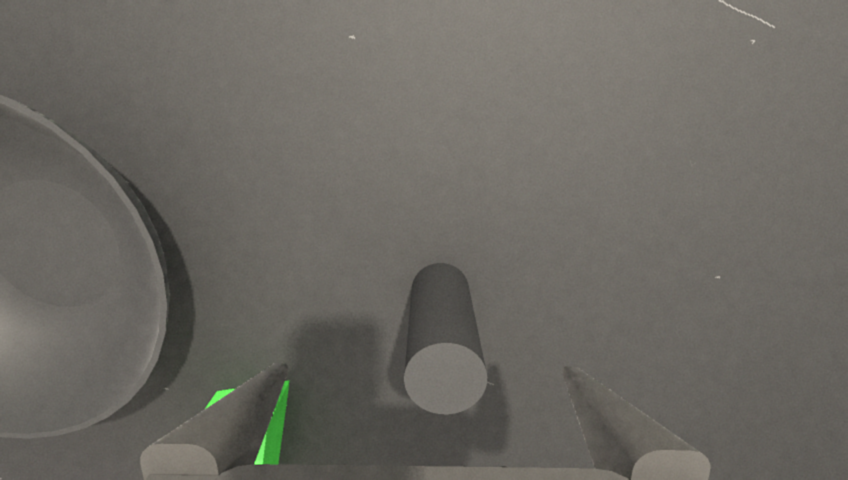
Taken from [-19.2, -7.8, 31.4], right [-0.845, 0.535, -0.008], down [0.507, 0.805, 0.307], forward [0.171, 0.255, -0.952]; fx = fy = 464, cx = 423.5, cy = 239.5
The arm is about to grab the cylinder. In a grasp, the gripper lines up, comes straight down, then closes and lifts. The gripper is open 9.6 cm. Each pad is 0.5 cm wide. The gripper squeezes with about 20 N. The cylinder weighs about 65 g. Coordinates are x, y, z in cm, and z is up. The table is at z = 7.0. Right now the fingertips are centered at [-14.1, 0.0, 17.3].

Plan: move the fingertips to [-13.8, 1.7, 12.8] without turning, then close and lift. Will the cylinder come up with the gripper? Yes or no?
Yes

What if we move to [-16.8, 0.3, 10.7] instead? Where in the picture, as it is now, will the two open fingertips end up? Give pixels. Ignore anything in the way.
[375, 269] and [576, 271]

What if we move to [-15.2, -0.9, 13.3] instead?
[321, 288] and [548, 291]
